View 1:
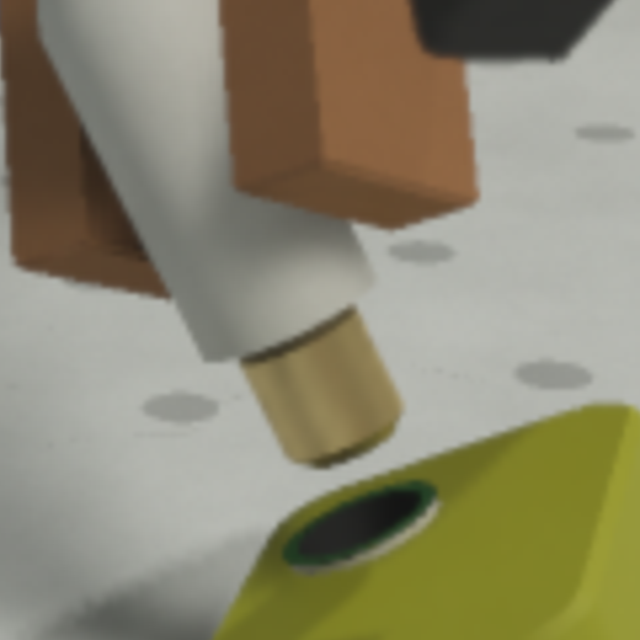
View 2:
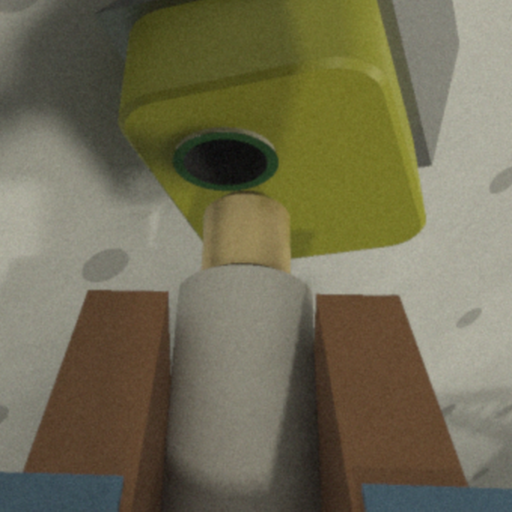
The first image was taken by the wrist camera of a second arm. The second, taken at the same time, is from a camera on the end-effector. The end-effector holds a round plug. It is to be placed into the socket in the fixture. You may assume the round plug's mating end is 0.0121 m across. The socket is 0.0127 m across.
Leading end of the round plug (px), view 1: [353, 447]
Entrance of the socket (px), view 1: [358, 523]
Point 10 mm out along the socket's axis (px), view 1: [314, 434]
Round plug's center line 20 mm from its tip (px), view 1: [260, 262]
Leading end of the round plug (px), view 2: [247, 206]
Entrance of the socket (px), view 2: [225, 163]
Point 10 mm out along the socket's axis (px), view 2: [224, 221]
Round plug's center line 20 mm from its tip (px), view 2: [244, 341]
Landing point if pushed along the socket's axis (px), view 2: [246, 162]
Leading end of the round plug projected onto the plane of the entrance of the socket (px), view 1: [387, 516]
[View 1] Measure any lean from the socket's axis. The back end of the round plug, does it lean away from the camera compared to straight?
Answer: Yes
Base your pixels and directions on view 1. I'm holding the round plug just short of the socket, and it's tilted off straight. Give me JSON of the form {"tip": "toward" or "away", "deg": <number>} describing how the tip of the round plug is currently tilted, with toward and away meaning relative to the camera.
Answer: {"tip": "toward", "deg": 2}
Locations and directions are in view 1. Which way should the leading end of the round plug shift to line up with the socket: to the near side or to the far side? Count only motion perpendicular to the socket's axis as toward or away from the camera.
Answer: Far side
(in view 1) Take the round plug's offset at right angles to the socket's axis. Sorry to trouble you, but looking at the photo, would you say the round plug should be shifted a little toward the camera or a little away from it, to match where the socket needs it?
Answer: away
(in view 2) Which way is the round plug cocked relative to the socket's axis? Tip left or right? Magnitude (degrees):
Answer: 1° right
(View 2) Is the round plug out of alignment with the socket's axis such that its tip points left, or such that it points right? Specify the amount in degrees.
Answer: 1° right
